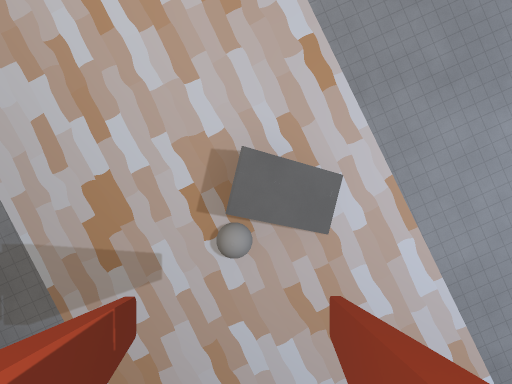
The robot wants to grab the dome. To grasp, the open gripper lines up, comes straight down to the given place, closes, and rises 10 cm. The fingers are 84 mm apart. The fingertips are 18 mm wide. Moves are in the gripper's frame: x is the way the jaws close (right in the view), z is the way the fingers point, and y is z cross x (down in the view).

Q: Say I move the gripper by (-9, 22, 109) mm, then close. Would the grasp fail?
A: Yes.

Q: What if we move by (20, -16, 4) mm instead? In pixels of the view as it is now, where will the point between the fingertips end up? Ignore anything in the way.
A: (277, 275)

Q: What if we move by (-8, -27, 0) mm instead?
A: (213, 253)

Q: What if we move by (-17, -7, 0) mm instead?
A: (194, 300)

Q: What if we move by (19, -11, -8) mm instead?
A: (277, 298)
